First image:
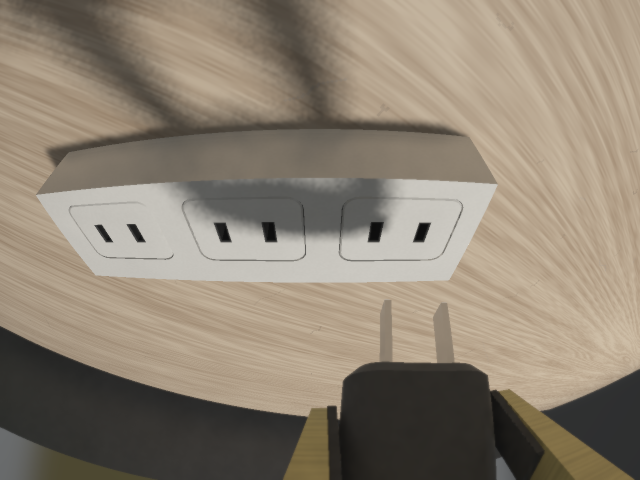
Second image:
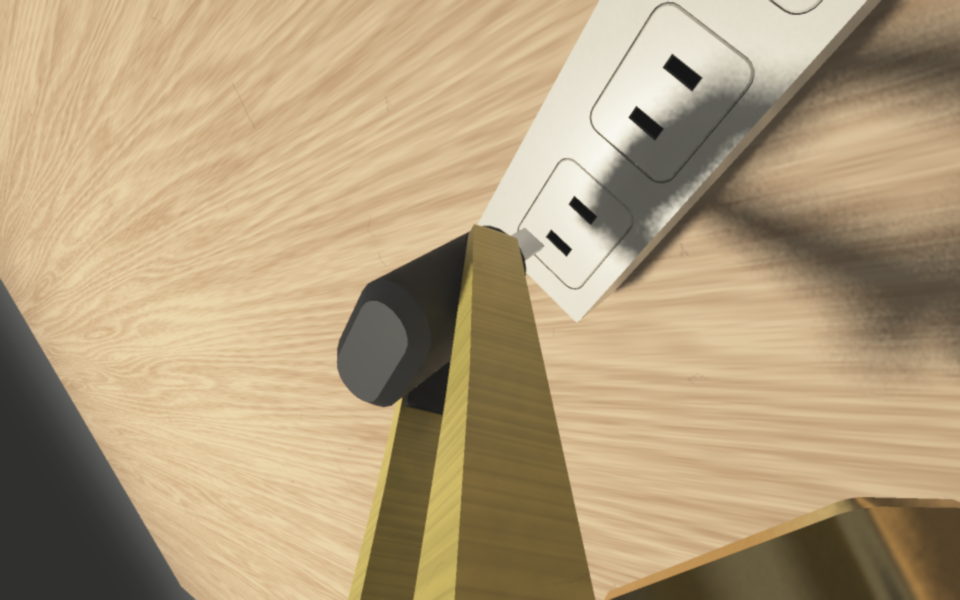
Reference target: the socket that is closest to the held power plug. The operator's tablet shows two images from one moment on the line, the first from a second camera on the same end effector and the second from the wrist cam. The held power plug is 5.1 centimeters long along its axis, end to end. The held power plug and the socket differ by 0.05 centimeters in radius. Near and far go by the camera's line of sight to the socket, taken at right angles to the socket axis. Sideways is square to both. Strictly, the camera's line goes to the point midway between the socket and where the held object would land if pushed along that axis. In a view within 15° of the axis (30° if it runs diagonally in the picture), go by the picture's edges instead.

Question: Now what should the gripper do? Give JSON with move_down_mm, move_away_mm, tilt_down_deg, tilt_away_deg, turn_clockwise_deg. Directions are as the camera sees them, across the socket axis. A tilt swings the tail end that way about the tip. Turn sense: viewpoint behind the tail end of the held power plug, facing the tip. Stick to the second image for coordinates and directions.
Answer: {"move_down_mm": 0.2, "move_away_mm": -0.1, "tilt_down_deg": -1, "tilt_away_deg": 6, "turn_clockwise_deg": 0}

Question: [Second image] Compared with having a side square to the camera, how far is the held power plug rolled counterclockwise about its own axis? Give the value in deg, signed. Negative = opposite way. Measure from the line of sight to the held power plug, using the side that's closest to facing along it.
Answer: 17.7
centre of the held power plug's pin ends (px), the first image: (413, 307)
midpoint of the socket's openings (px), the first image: (399, 232)
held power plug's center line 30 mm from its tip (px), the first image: (418, 443)
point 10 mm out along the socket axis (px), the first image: (405, 263)
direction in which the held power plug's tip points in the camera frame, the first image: [0.10, -0.73, 0.68]
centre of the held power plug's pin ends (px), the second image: (520, 256)
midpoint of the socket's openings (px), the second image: (570, 227)
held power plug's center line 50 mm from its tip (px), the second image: (374, 351)
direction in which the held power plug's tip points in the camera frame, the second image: [0.56, -0.38, 0.73]
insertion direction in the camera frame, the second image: [0.64, -0.40, 0.66]
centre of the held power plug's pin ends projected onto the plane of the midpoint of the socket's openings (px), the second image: (569, 226)
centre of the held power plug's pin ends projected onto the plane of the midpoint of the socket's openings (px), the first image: (398, 233)
